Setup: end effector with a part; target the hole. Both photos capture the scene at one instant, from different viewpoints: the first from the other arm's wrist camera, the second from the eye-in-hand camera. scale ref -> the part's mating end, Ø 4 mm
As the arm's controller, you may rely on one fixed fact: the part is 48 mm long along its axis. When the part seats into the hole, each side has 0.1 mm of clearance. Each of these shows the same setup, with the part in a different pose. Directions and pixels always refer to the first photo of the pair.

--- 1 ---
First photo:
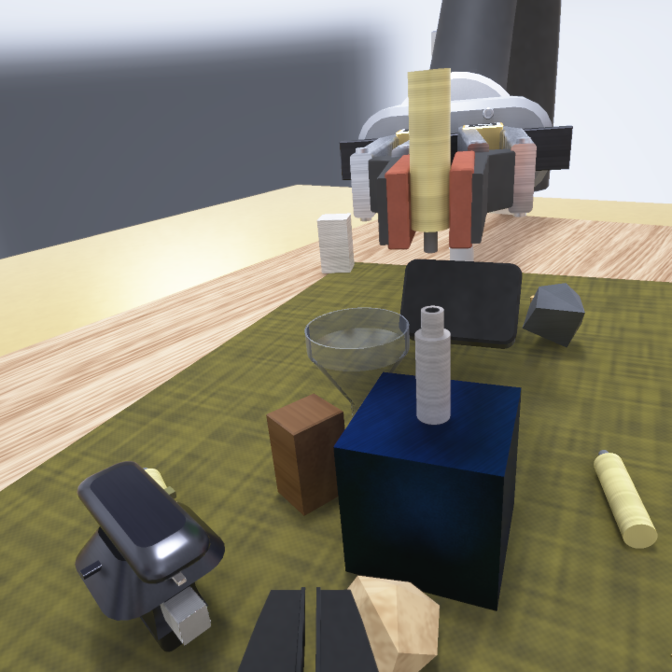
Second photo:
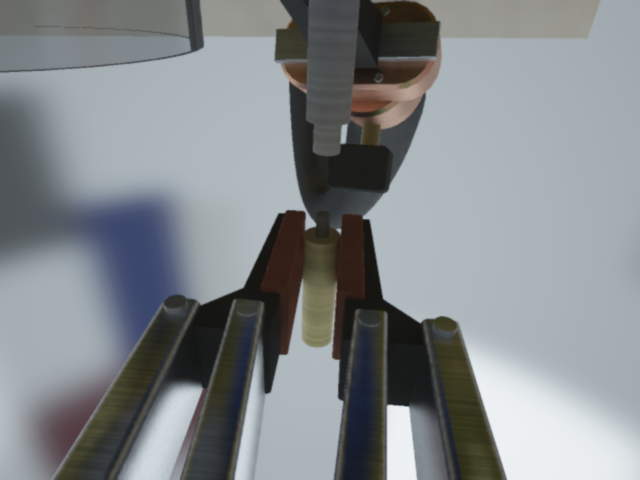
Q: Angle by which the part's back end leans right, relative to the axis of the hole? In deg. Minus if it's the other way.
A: 0
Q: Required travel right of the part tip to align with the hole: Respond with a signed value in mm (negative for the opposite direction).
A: +0.3
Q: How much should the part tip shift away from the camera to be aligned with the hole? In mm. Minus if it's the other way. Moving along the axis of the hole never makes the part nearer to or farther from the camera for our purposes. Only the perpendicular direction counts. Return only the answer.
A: +1.9
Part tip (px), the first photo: [430, 251]
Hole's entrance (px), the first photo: [432, 309]

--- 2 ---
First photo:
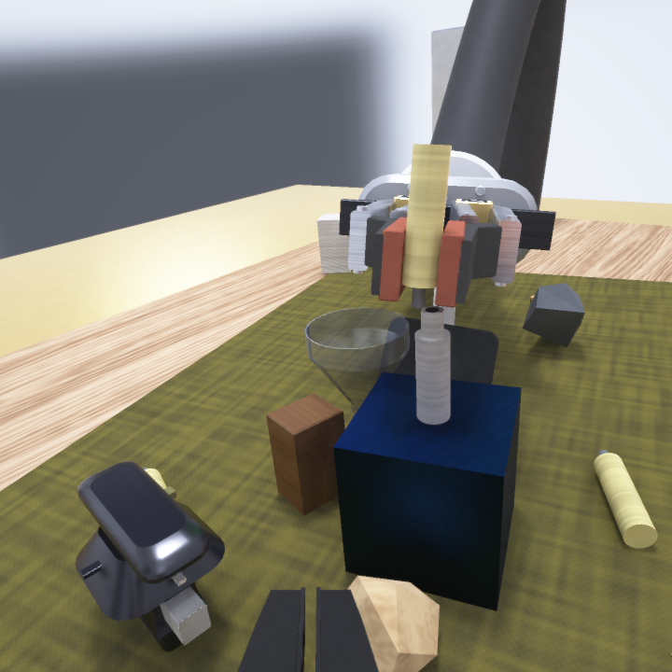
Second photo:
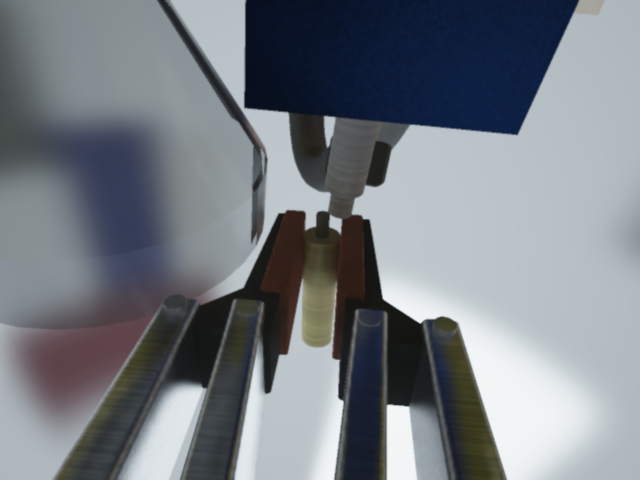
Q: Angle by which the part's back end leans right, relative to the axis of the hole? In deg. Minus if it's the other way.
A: +6
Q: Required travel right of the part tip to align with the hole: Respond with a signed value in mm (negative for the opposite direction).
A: +4.6
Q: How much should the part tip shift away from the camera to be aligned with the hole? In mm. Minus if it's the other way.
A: -2.1
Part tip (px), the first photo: [417, 306]
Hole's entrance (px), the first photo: [432, 309]

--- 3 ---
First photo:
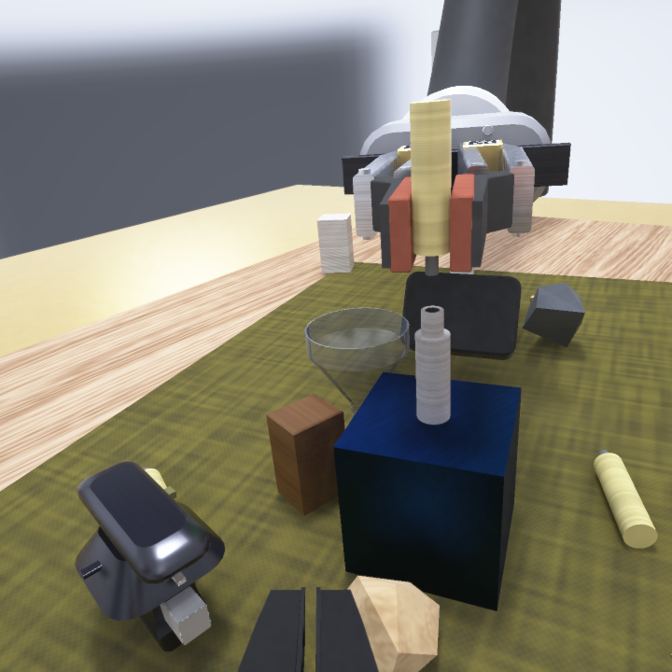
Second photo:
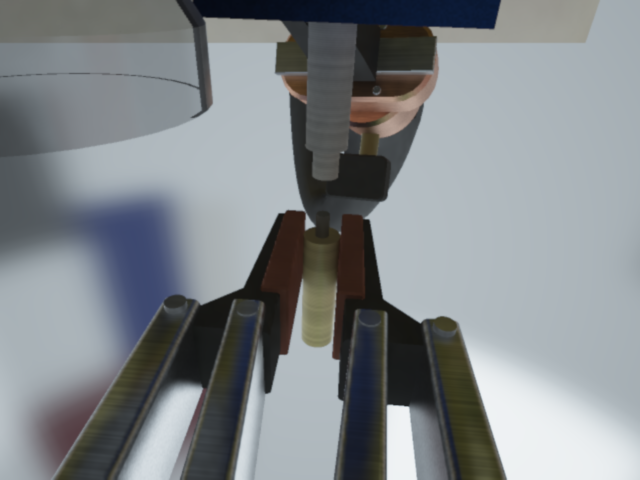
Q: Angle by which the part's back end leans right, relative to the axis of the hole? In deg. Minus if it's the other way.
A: 0
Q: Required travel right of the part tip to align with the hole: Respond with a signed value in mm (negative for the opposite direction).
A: 0.0
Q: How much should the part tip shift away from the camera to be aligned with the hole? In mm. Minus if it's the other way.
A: 0.0
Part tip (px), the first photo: [431, 273]
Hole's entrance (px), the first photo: [432, 309]

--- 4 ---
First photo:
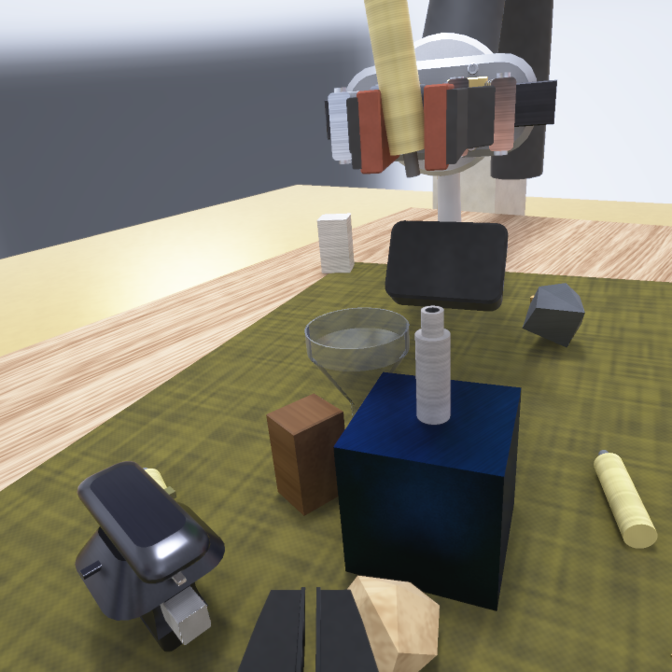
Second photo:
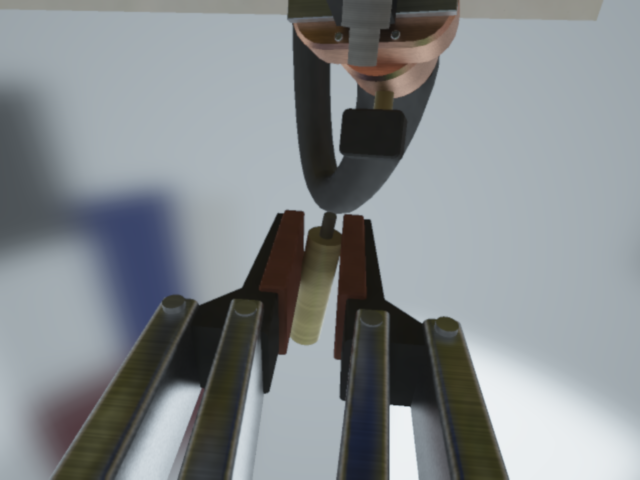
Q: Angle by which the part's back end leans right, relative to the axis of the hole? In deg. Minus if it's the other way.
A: -8
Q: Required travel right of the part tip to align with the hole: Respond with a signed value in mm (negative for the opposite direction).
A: +4.9
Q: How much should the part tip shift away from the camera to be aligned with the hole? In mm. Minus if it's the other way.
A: -4.2
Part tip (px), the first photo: [413, 176]
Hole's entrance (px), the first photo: [432, 309]

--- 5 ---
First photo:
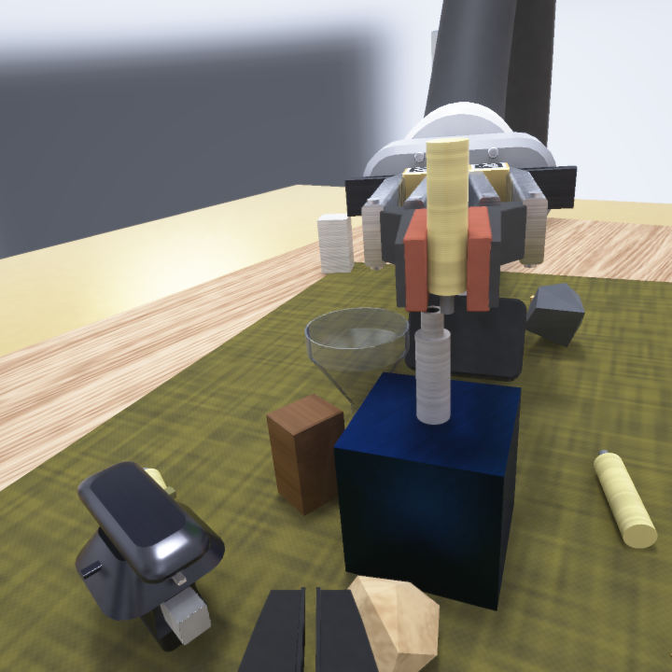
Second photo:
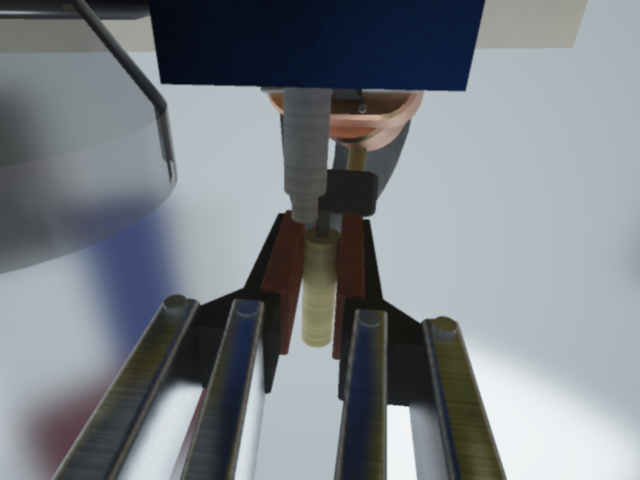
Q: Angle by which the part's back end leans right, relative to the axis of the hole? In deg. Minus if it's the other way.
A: 0
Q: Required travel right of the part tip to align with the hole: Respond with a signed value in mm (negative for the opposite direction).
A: -4.4
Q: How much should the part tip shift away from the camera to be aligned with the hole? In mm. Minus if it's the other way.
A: +7.4
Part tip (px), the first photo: [447, 311]
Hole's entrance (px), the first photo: [432, 309]

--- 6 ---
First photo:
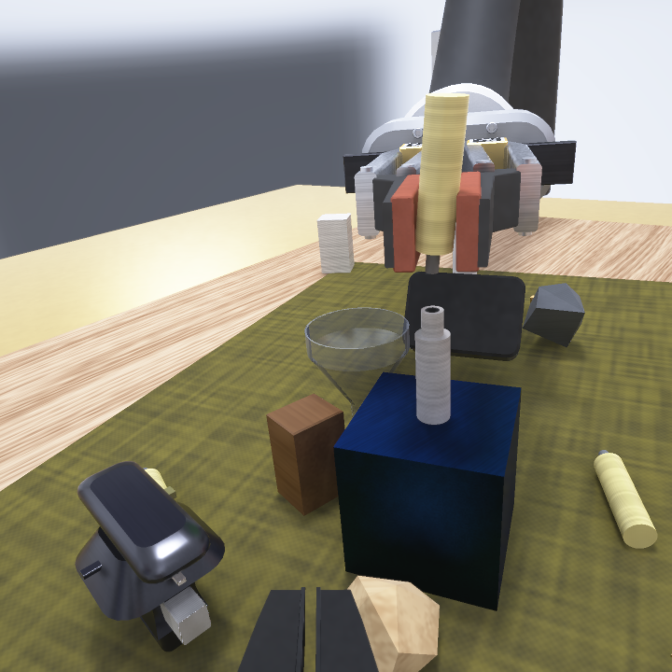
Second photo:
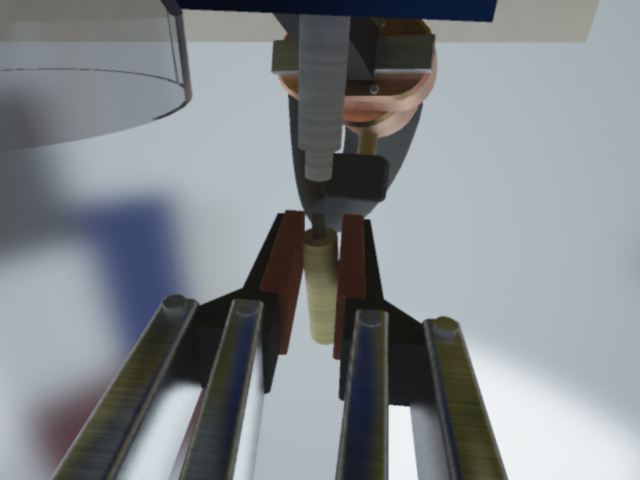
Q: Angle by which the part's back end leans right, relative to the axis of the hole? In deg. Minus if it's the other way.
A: +5
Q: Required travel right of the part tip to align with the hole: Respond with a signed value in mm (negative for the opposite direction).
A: +0.1
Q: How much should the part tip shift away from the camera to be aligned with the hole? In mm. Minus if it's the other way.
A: +2.9
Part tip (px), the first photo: [431, 271]
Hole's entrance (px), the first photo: [432, 309]
